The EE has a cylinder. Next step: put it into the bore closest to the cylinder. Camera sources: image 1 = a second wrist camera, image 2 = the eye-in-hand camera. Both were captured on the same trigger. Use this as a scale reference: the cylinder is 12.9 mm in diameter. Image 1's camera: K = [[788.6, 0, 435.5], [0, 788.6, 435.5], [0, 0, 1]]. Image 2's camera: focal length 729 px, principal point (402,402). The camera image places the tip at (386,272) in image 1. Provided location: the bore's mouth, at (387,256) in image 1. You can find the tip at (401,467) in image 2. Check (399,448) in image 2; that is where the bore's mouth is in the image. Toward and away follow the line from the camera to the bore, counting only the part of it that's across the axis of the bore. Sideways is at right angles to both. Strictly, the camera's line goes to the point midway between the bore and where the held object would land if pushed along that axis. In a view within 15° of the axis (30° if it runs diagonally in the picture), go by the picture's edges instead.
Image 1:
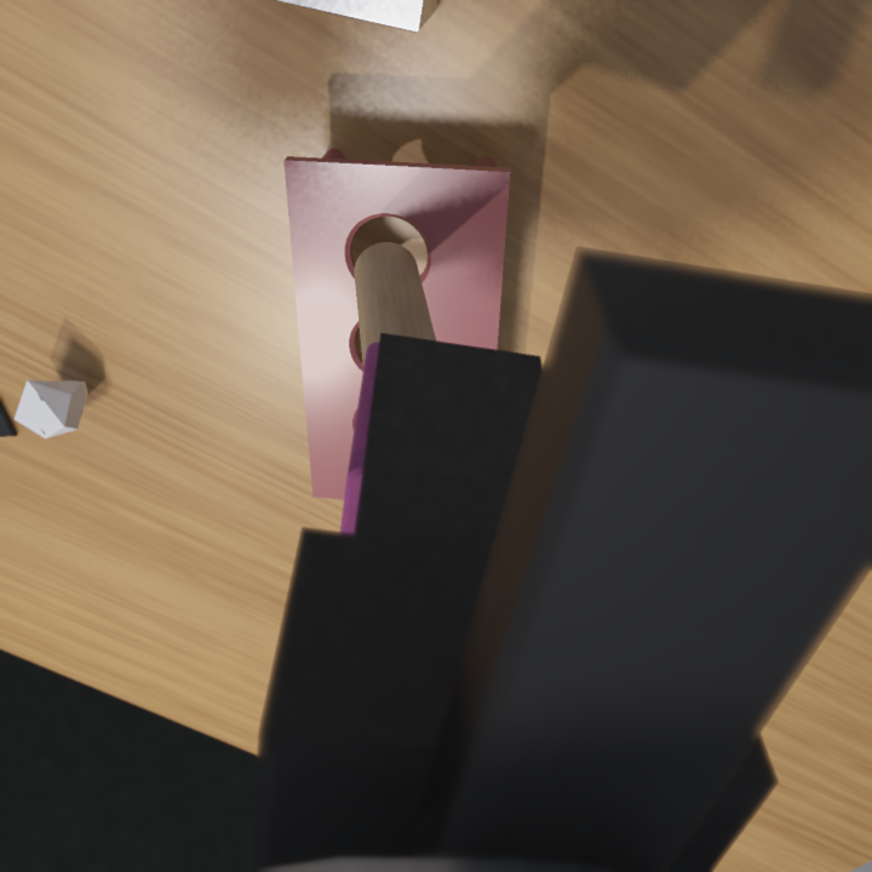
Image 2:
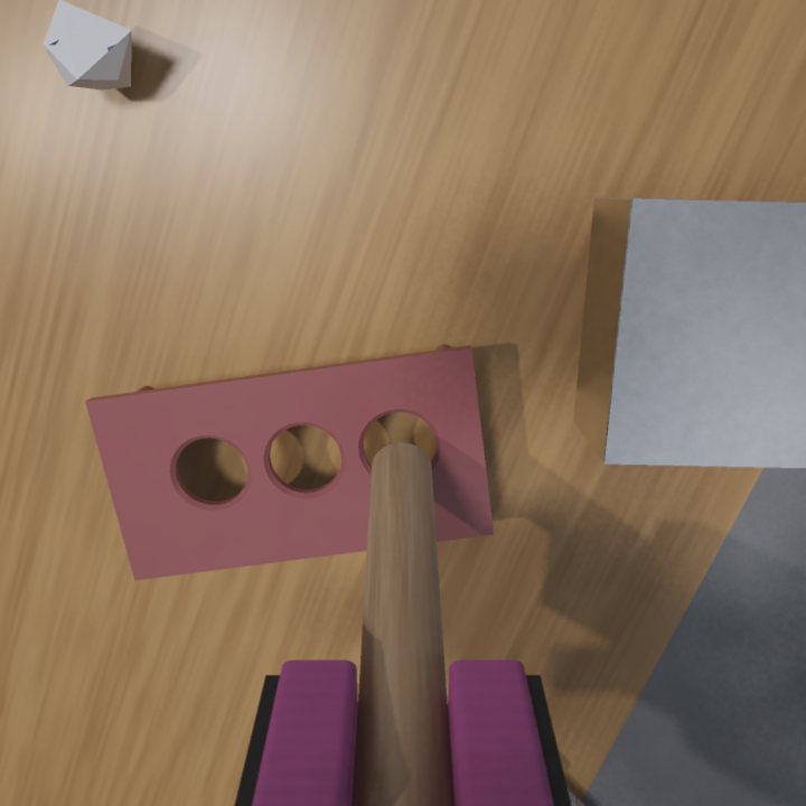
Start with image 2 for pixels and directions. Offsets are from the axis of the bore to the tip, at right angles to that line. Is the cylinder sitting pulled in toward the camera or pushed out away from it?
Pushed out away from the camera, 1 mm.
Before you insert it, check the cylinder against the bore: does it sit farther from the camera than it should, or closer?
Farther
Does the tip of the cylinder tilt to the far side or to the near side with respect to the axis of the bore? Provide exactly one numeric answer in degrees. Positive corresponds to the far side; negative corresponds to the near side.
-13
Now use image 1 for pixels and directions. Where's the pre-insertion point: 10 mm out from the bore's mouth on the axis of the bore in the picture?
(380,275)
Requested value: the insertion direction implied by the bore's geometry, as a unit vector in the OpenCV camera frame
[0.11, -0.56, 0.82]
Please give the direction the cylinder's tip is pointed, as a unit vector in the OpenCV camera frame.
[-0.12, -0.59, 0.80]
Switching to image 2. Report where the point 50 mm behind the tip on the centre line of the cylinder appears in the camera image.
(402,652)
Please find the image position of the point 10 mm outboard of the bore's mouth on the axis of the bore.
(399,464)
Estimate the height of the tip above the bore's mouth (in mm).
9 mm
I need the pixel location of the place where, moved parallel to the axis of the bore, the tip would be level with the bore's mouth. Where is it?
(401,452)
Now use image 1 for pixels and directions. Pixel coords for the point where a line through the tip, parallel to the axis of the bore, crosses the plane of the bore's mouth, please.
(393,255)
